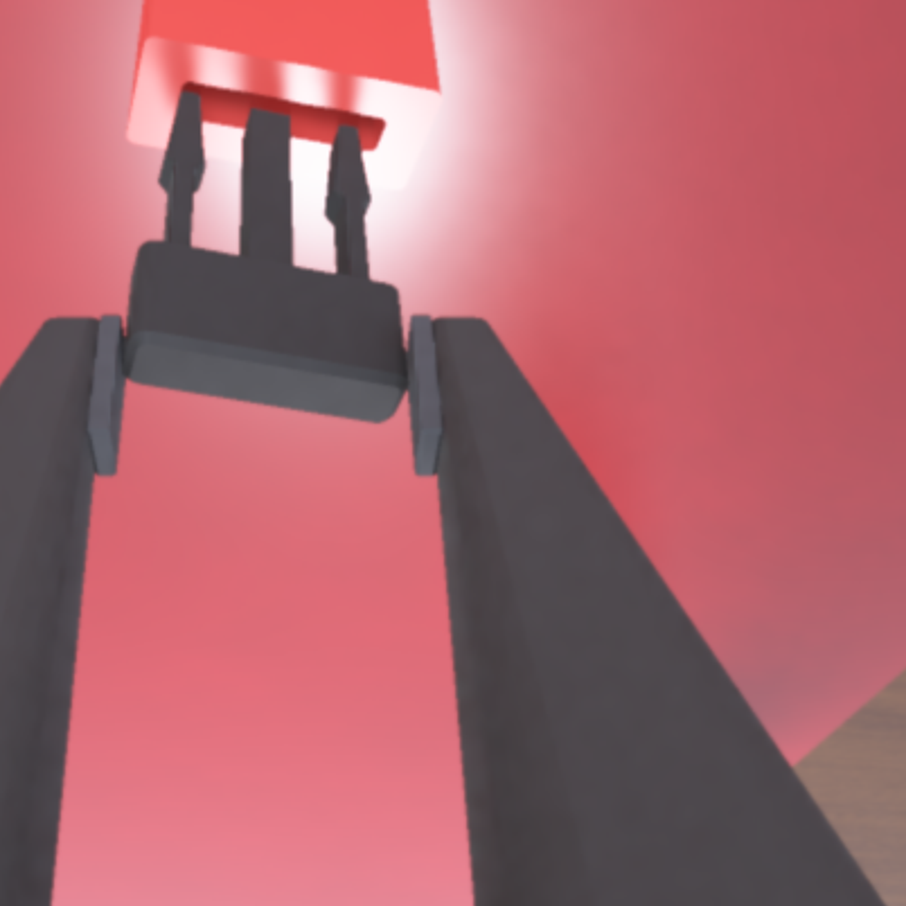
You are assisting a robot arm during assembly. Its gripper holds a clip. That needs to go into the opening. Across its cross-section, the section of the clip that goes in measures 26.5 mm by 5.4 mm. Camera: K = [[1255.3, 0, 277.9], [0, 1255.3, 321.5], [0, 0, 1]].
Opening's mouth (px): [282, 117]
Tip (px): [265, 125]
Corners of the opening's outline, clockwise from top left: [183, 79], [389, 118], [375, 153], [174, 117]
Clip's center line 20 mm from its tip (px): [265, 228]
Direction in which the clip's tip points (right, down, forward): [-0.01, -0.72, 0.69]
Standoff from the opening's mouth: 0 mm
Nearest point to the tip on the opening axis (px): [282, 119]
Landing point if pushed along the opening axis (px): [265, 123]
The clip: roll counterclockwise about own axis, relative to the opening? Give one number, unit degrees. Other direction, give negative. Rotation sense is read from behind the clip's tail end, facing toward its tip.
-2
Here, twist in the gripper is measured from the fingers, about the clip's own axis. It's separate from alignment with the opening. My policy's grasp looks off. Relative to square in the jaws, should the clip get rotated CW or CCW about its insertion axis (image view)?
CCW
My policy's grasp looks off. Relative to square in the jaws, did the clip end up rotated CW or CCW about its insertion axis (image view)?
CW
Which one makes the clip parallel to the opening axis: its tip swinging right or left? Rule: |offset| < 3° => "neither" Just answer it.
neither
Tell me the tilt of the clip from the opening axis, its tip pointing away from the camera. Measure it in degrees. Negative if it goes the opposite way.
+3
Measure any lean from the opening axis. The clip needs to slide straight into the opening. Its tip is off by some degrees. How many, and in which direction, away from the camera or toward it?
3 degrees, away from the camera.
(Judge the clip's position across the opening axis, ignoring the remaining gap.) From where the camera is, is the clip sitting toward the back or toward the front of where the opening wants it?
back
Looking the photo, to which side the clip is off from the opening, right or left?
Left
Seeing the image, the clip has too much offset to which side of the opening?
The left
